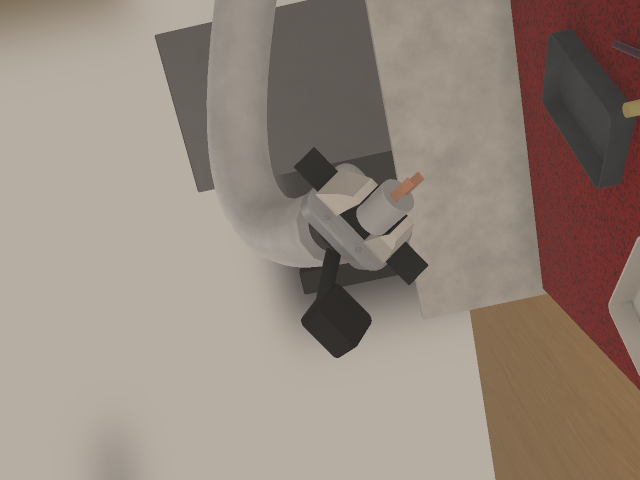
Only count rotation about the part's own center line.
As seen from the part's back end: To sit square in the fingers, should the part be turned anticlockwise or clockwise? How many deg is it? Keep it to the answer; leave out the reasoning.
13° clockwise
